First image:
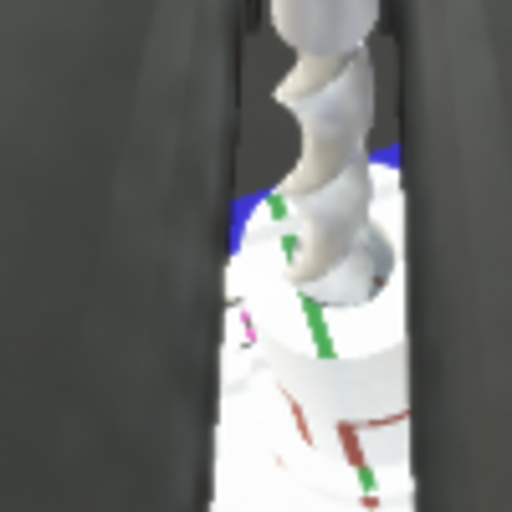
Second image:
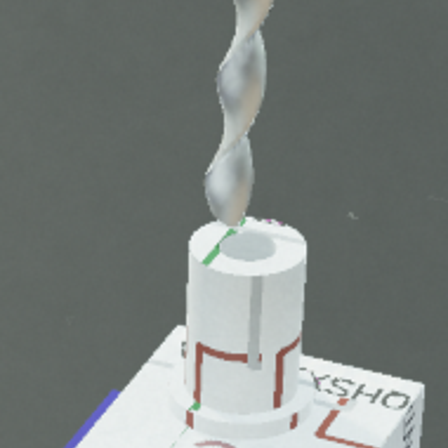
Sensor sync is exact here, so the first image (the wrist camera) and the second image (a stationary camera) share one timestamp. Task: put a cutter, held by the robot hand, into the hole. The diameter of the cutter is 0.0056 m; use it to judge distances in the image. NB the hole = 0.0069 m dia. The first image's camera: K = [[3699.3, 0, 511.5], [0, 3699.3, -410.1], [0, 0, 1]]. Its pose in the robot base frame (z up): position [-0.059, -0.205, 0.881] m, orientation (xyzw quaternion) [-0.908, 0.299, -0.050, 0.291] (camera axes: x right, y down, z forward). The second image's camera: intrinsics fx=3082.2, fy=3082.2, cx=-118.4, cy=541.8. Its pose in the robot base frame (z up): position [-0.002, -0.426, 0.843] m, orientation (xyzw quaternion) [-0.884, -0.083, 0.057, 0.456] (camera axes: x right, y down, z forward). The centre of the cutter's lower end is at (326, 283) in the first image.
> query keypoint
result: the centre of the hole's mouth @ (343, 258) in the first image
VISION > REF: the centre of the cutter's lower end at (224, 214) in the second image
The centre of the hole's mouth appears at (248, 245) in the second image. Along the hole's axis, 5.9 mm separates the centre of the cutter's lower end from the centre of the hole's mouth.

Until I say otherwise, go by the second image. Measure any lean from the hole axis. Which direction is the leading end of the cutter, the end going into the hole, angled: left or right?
left
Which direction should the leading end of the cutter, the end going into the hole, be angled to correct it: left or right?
right
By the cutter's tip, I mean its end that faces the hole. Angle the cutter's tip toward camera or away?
toward
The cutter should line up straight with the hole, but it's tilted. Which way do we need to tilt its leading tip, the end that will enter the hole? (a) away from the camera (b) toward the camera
b
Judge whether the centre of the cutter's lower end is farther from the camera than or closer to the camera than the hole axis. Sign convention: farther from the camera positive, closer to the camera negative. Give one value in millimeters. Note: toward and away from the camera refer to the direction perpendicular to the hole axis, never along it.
-3.1
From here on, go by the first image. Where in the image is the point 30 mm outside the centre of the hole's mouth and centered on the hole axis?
(281, 46)
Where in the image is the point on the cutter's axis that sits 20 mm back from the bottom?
(325, 159)
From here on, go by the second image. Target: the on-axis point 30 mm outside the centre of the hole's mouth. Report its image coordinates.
(259, 13)
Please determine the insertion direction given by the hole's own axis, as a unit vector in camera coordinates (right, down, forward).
[0.02, 0.82, 0.58]
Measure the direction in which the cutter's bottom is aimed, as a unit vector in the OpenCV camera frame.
[-0.03, 0.74, 0.67]
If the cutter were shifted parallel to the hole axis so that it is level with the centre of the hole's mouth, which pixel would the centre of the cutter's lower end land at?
(222, 258)
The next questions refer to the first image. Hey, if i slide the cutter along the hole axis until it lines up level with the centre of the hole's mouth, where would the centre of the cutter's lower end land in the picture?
(337, 320)
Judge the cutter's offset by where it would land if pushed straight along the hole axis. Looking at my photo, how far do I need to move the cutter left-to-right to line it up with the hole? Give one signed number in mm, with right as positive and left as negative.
+1.5 mm
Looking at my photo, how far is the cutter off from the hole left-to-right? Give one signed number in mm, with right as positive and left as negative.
-1.5 mm
